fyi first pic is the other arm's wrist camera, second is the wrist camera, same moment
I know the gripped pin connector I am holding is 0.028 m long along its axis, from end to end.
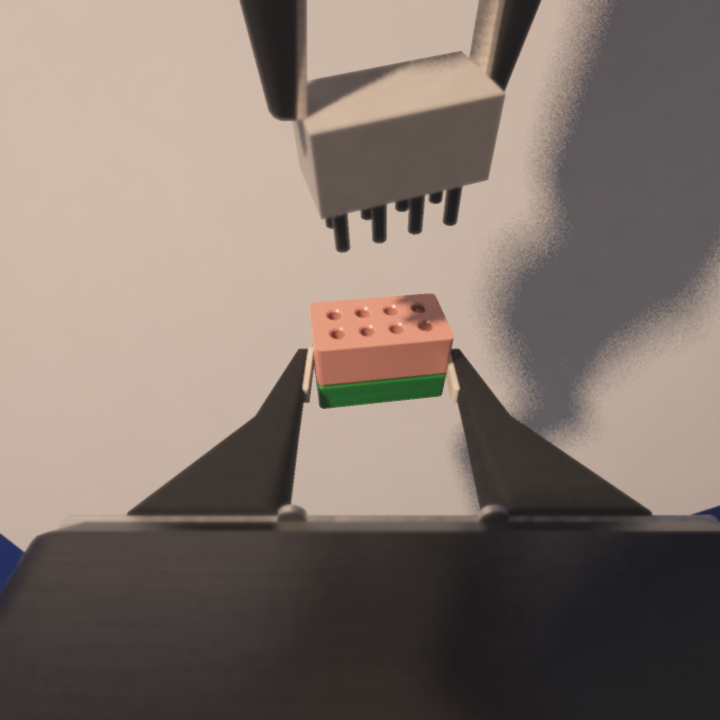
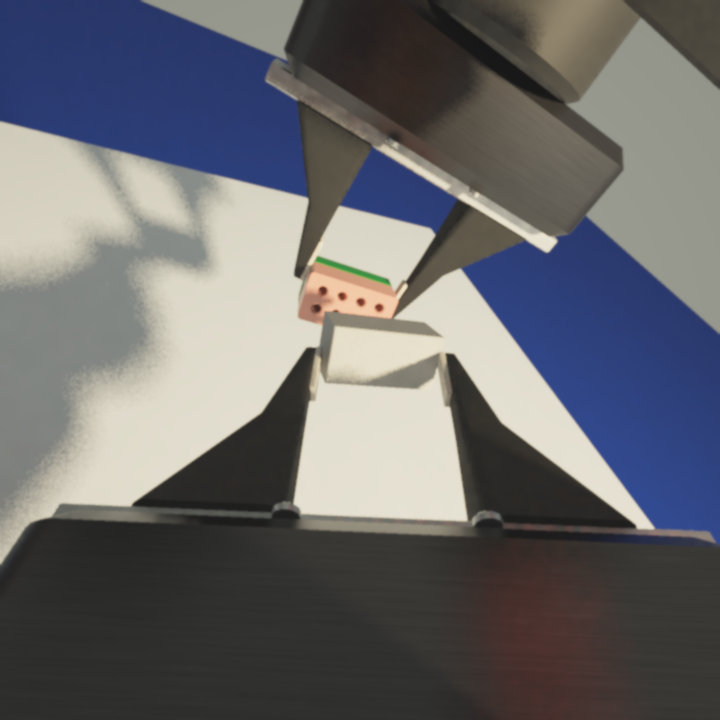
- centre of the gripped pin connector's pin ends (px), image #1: x=390, y=222
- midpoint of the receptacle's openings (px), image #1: x=379, y=320
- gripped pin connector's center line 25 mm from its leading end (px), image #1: x=392, y=105
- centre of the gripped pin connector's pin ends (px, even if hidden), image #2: x=362, y=330
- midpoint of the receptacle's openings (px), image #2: x=347, y=308
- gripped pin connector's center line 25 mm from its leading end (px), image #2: x=383, y=357
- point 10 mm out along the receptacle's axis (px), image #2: x=349, y=319
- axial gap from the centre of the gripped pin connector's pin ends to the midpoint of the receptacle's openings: 32.2 mm
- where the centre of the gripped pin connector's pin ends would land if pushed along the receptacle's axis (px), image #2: x=354, y=294
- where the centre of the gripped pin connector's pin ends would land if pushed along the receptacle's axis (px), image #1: x=383, y=335

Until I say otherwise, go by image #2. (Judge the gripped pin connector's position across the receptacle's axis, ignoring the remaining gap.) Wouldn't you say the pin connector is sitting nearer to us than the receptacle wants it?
Yes

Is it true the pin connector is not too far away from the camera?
Yes

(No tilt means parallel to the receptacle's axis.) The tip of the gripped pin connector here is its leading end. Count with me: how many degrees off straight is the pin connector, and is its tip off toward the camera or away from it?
7 degrees, away from the camera.

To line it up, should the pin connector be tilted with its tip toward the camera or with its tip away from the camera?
Tilt it 7° with its tip toward the camera.

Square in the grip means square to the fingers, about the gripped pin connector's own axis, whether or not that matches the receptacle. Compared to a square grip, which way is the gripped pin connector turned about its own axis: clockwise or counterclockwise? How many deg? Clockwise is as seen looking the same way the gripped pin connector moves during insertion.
clockwise, 8 degrees

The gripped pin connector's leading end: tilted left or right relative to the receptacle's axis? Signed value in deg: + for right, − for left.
-10

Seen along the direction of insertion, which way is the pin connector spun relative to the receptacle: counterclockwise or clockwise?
It's spun counterclockwise.

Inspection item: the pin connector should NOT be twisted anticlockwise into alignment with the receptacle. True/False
True

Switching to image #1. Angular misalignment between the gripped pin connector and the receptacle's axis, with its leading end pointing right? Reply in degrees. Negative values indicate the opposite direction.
3

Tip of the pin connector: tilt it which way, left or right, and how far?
3° to the left
